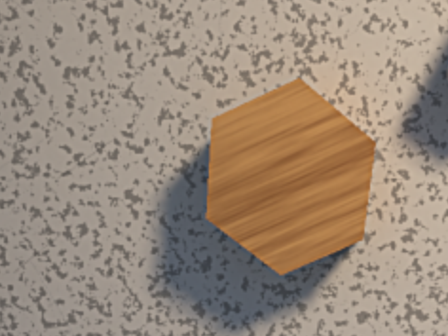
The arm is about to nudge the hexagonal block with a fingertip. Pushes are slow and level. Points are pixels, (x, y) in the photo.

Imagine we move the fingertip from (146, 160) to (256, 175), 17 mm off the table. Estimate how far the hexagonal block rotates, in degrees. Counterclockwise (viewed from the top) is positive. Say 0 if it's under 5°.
0
